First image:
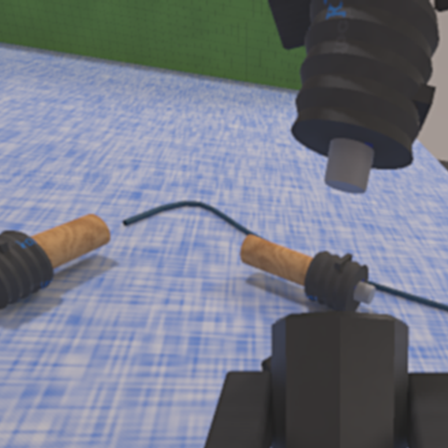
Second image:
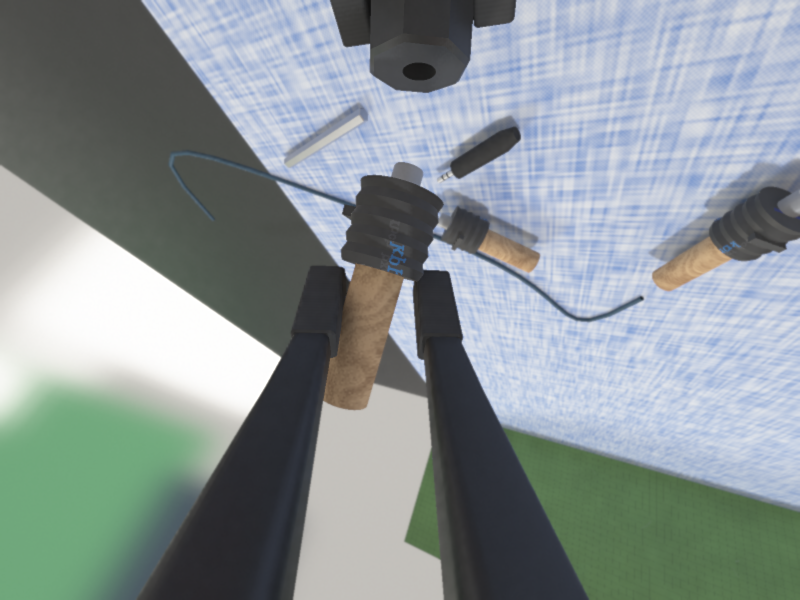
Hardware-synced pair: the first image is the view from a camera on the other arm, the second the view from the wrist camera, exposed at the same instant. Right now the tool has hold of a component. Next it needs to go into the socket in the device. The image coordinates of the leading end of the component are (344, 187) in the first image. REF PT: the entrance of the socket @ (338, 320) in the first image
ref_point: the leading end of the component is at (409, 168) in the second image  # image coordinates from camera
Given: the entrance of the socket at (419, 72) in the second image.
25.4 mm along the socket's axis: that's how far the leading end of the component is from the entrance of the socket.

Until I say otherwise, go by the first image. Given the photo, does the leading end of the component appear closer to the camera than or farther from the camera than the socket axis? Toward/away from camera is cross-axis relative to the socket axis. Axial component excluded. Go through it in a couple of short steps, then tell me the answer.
The first image: tip at (344, 187), socket at (338, 320)
The second image: tip at (409, 168), socket at (419, 72)
Let g be the gap along the axis, d the offset away from the first image's camera, and s the offset to the right in the first image
s ≈ 1.1 mm
In the first image it looks 25.4 mm out along the axis: 0.99 g - 0.13 d = 25.4
In the second image it looks 22.1 mm out along the axis: 0.89 g + 0.43 d + 0.12 s = 22.1
Solving: g = 25.4 mm, d = -1.6 mm
So: Closer
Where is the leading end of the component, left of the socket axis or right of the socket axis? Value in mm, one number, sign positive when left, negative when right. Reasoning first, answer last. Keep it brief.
Tip at (344, 187), socket at (338, 320)
Gap along the axis ≈ 25.4 mm
Pushed straight in, it lands at (344, 319)
Its miss has a component of 5.6 px right
Scale that way ≈ 4.98 px/mm
Offset = 5.6 / 4.98 = 1.1 mm
So: -1.1
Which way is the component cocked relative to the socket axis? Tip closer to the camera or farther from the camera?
Farther
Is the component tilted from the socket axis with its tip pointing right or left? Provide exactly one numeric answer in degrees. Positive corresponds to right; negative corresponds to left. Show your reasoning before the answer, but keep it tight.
Tip at (344, 187)
30 mm back along its center line: (378, 9)
If it were straight, that would be at (345, 24)
The difference has a component of 31.8 px right
At about 5.39 px/mm, that's 31.8 / 5.39 = 5.9 mm
Its back end leans asin(5.9 / 30) = 11° that way, so its tip points left
So: -11
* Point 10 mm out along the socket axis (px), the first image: (339, 270)
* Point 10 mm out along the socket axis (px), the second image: (417, 111)
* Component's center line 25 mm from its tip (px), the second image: (384, 255)
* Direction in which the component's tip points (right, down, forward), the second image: [0.28, -0.96, -0.03]
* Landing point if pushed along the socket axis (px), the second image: (413, 69)
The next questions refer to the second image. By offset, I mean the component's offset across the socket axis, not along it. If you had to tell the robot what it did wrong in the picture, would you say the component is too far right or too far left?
I'd say it's too far left.
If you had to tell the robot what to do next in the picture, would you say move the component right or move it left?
I'd say move it right.
